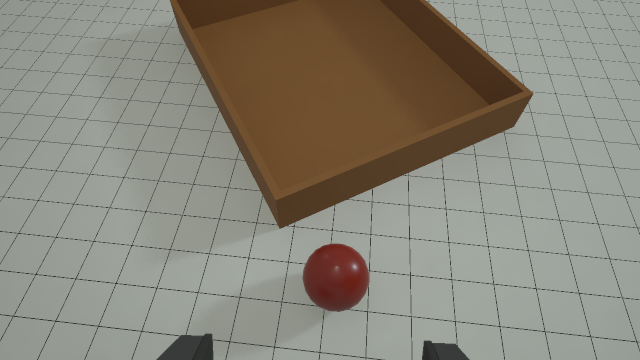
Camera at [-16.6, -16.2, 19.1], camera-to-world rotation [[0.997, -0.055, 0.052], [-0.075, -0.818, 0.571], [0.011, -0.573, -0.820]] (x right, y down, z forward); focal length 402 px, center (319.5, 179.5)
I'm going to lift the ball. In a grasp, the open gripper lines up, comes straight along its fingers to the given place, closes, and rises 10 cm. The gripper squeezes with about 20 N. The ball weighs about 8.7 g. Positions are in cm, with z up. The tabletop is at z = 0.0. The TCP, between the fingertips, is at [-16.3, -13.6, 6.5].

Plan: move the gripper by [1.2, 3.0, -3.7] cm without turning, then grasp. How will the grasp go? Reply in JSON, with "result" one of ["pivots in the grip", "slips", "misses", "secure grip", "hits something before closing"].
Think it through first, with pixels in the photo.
Open fingertips: [267, 290] and [414, 294]
Their height above the table: 2.8 cm
Way in: clear.
Between the pads: nothing. They close 0.3 cm short of it.
Answer: {"result": "misses"}

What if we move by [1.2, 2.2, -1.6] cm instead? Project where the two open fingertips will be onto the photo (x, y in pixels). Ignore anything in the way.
[260, 292] and [430, 298]
